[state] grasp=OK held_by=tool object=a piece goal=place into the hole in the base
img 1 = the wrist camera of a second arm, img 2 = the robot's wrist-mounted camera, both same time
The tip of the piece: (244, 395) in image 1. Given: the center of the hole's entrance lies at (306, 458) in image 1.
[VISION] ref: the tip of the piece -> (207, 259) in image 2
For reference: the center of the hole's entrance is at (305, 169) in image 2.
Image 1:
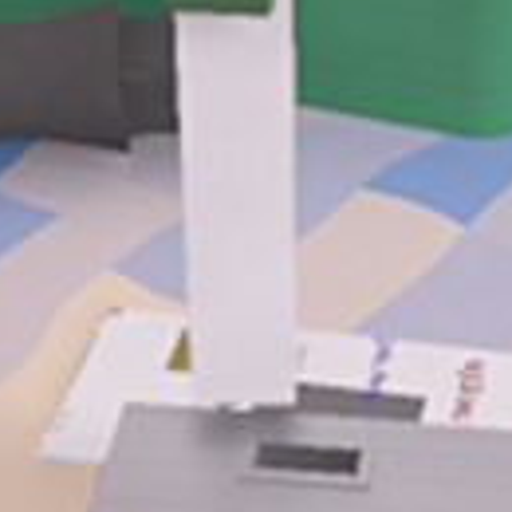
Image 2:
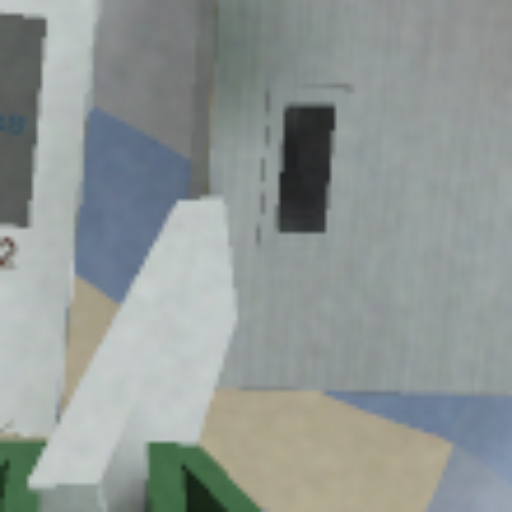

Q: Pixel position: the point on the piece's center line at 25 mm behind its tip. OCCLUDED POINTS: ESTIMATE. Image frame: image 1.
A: (240, 251)

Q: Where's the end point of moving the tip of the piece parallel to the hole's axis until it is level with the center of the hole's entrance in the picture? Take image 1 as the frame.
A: (245, 404)

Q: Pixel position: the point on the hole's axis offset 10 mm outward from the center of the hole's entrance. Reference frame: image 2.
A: (316, 192)

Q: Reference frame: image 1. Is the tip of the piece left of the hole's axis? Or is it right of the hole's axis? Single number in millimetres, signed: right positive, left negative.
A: -9.3

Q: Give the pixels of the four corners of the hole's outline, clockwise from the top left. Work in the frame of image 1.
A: (257, 441), (362, 449), (357, 476), (250, 468)

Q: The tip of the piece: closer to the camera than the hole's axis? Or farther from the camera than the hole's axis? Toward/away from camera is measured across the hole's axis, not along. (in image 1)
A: Farther

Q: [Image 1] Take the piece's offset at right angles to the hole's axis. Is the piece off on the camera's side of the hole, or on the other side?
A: the other side

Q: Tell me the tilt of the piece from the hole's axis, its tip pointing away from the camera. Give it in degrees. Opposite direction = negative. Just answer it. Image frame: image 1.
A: -11

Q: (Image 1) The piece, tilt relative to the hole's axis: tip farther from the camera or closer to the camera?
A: Closer

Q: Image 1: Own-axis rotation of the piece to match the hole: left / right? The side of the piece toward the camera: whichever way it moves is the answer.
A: Left

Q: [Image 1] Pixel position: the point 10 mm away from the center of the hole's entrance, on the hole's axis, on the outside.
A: (304, 409)

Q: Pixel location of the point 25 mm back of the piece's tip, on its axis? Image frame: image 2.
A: (177, 333)

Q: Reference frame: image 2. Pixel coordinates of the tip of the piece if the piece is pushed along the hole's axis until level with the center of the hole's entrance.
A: (207, 254)

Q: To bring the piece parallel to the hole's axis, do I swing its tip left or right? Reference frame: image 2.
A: Left

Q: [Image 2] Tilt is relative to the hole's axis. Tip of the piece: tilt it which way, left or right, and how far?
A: 11° to the left
